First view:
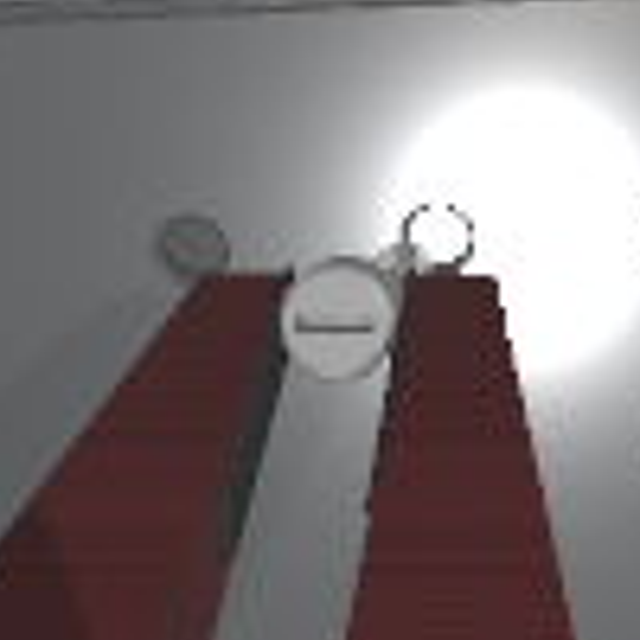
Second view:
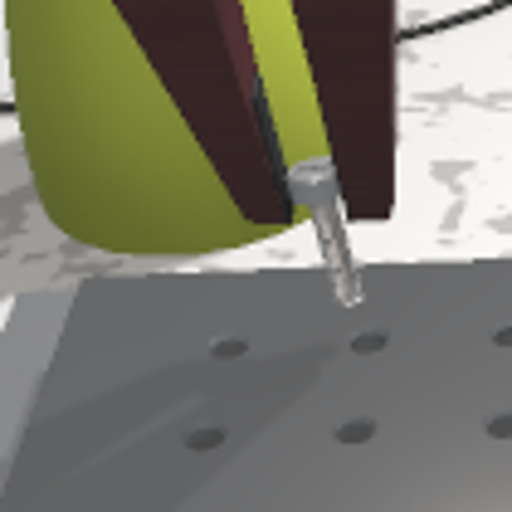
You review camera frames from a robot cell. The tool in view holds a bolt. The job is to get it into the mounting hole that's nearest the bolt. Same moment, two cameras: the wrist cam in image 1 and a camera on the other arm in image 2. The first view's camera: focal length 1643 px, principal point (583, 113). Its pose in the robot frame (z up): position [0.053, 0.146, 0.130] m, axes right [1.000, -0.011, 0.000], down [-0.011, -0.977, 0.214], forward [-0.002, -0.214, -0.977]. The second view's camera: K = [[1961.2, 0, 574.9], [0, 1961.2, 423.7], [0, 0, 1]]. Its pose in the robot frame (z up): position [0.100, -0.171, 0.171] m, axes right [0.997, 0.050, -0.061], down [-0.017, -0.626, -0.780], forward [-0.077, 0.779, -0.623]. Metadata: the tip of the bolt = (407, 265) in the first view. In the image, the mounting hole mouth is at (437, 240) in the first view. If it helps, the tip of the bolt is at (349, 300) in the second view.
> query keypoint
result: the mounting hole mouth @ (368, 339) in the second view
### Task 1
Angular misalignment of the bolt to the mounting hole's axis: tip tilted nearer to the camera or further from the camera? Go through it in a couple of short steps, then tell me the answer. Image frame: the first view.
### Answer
Tip at (407, 265)
20 mm back along its center line: (350, 311)
If it were straight, that would be at (381, 339)
The difference has a component of 16.2 px nearer to the camera
At about 11.55 px/mm, that's 16.2 / 11.55 = 1.4 mm
Its back end leans asin(1.4 / 20) = 4° that way, so its tip points further from the camera
=> further

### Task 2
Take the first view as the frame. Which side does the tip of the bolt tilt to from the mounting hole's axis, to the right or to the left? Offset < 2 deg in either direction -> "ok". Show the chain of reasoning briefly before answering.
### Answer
Tip at (407, 265)
20 mm back along its center line: (350, 311)
If it were straight, that would be at (381, 339)
The difference has a component of 38.1 px to the left
At about 12.25 px/mm, that's 38.1 / 12.25 = 3.1 mm
Its back end leans asin(3.1 / 20) = 9° that way, so its tip points to the right
=> right
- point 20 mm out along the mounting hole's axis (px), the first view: (417, 306)
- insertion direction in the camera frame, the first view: [0.00, -0.21, 0.98]
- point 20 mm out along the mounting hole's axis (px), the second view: (353, 242)
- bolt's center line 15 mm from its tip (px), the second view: (327, 221)
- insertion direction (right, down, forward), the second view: [0.06, 0.78, 0.62]
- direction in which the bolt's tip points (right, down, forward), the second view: [0.18, 0.84, 0.51]
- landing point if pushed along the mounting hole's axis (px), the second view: (355, 340)
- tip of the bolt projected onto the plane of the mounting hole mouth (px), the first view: (415, 240)

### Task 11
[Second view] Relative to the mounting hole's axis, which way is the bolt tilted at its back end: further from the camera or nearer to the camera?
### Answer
further

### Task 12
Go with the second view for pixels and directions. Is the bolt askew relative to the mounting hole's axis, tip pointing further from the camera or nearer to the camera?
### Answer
nearer
